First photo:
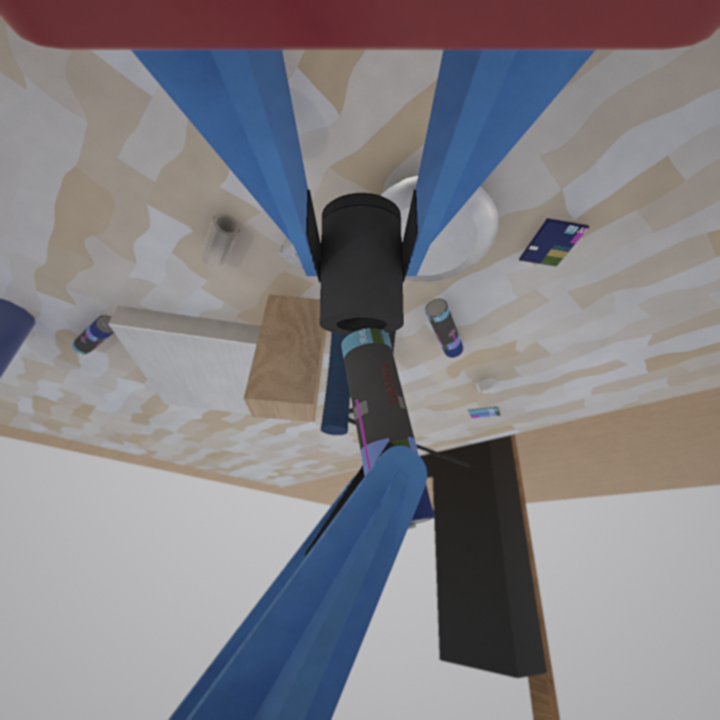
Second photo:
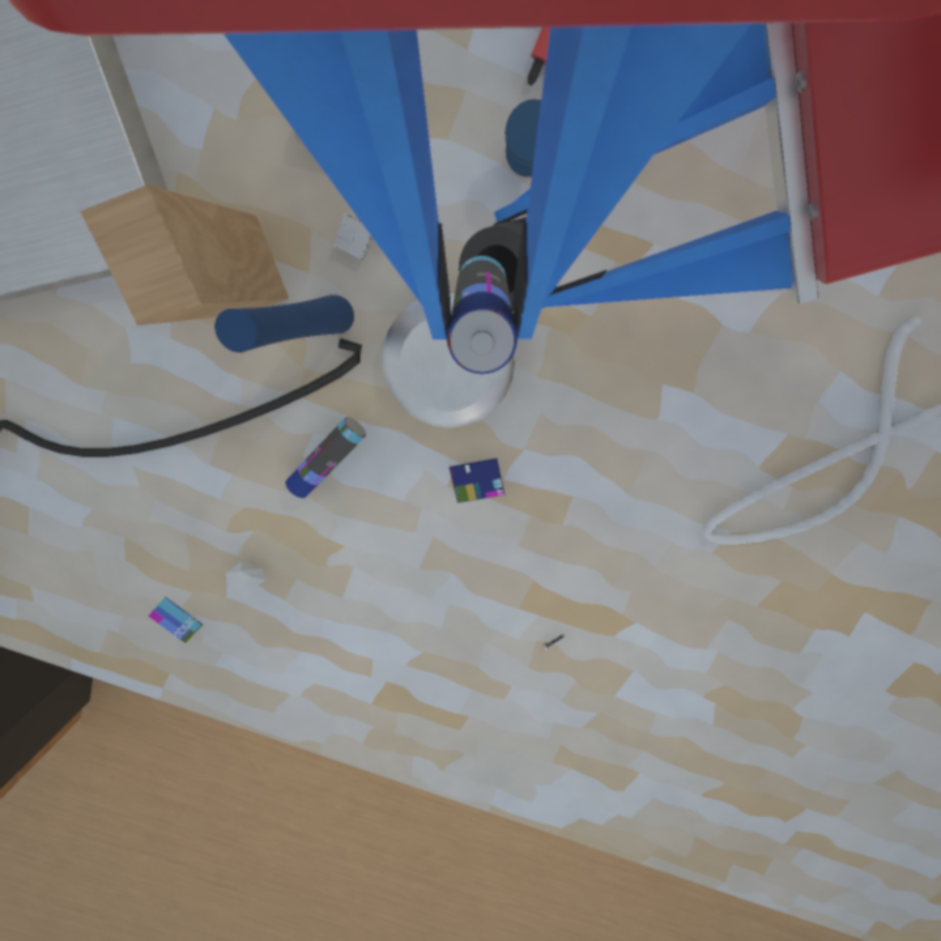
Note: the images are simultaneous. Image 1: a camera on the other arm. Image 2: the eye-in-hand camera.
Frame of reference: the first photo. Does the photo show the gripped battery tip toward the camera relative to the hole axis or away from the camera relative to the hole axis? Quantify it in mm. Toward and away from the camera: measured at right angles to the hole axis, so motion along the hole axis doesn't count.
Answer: 5 mm away

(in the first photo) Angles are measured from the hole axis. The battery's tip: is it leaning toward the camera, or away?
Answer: away

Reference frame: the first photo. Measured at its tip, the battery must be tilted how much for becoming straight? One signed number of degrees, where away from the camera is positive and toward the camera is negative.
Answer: -18.0°

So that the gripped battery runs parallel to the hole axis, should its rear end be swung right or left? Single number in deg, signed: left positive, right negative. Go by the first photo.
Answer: +10.1

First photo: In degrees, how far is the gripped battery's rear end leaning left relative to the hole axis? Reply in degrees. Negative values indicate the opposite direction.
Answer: -10.1
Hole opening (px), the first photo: (361, 325)
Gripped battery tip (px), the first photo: (365, 341)
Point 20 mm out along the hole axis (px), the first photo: (361, 378)
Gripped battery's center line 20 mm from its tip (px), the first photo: (375, 388)
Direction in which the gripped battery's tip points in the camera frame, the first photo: [-0.18, -0.86, 0.48]
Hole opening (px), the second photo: (496, 271)
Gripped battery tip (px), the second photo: (481, 282)
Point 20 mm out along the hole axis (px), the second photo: (477, 281)
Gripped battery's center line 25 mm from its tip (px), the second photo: (481, 300)
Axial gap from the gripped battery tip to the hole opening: 5 mm
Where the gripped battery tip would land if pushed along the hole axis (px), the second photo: (486, 280)
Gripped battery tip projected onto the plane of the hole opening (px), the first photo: (365, 328)
